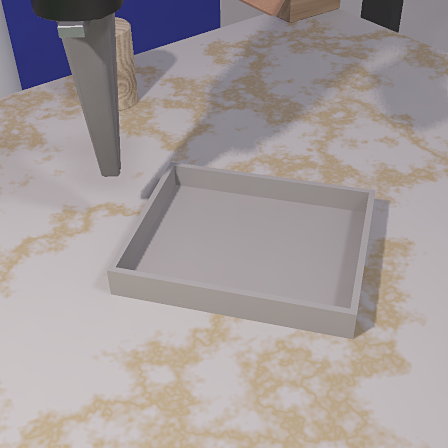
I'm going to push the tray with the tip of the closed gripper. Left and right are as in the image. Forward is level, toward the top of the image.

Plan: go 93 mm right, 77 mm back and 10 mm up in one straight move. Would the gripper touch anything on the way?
No
